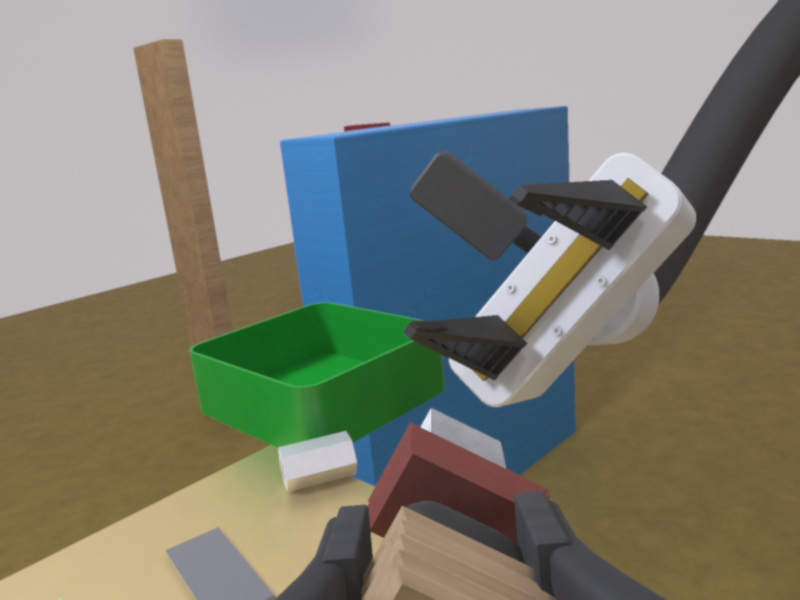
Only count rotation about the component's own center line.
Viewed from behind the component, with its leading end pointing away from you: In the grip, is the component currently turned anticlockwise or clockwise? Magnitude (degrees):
32 degrees clockwise
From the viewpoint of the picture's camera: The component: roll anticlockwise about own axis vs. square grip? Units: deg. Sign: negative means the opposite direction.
-32
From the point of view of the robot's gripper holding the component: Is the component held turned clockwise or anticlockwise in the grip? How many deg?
32 degrees clockwise
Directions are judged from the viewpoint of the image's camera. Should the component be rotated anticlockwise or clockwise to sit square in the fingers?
anticlockwise
